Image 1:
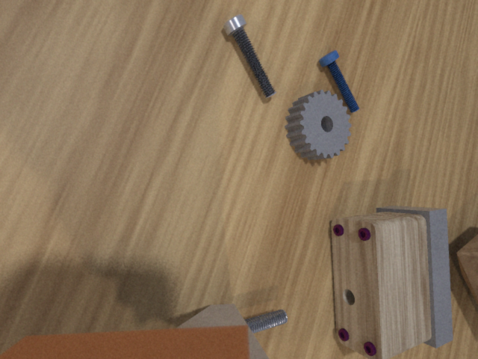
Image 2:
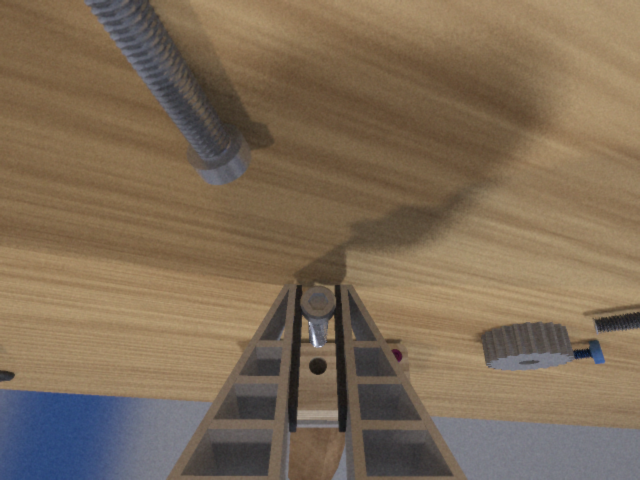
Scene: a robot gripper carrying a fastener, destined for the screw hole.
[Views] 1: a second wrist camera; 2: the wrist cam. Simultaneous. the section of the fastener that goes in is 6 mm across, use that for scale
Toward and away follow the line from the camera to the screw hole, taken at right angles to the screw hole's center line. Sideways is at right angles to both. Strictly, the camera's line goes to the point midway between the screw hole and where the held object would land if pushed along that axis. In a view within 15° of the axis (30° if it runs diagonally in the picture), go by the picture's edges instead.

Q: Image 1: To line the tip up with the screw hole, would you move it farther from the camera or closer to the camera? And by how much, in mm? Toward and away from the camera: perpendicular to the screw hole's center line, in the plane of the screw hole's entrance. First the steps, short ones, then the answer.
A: Image 1: tip at (283, 316), screw hole at (348, 297)
Image 2: tip at (318, 338), screw hole at (317, 365)
Let g be the gap along the axis, d the offset away from image 1's camera, and s the offset downward in image 1
s ≈ -0.3 mm
In image 1 it looks 28.0 mm out along the axis: 0.73 g + 0.68 d = 28.0
In image 2 it looks 8.5 mm out along the axis: 0.21 g + 0.87 d - 0.46 s = 8.5
Solving: g = 37.9 mm, d = 0.5 mm
Answer: Closer, 0.5 mm
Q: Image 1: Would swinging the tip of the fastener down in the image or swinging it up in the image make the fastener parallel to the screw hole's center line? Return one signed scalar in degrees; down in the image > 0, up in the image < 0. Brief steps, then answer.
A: Tip at (283, 316)
10 mm back along its center line: (263, 322)
If it were straight, that would be at (263, 322)
The difference has a component of 0.1 px up in the image
At about 2.69 px/mm, that's 0.1 / 2.69 = 0.0 mm
Its back end leans asin(0.0 / 10) = 0° that way
Answer: 0
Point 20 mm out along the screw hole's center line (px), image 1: (316, 307)
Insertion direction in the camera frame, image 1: [0.88, -0.04, 0.47]
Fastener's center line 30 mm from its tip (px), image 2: (318, 307)
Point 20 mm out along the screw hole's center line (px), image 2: (318, 353)
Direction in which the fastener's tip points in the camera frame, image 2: [-0.01, 0.48, 0.88]
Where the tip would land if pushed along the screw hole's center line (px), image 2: (317, 363)
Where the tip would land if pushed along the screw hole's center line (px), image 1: (347, 296)
